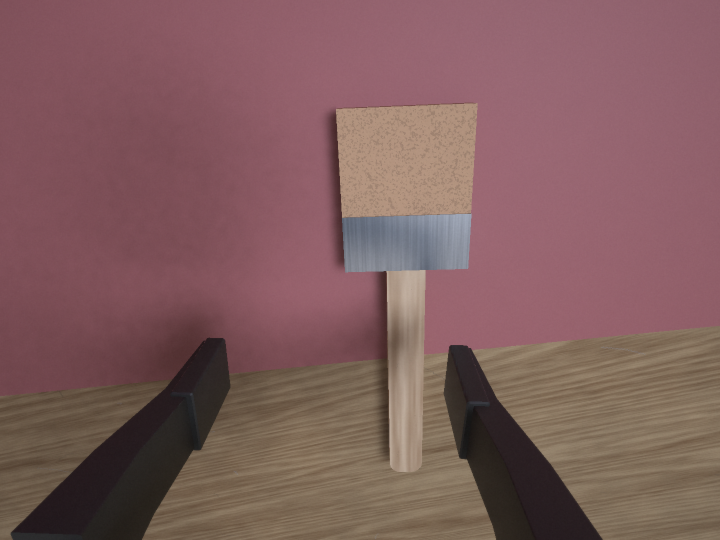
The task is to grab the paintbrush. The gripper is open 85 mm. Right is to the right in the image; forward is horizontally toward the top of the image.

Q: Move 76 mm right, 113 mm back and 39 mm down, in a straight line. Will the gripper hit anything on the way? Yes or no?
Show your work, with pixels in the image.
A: Path of the gripper's tip: (336, 366) to (478, 494)
Height above the table: 56 mm to 17 mm
Nothing is in the way.
Answer: No
